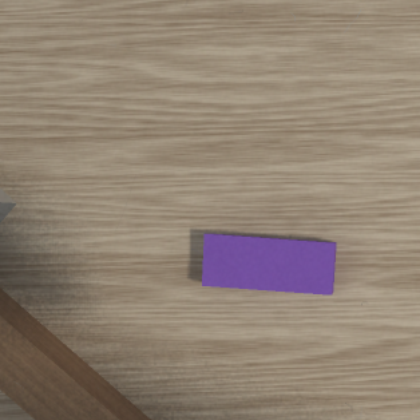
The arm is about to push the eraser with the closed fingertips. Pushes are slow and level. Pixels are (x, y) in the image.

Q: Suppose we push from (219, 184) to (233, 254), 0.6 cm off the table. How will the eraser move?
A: It slides, and turns counterclockwise by about 25° (seen from above).
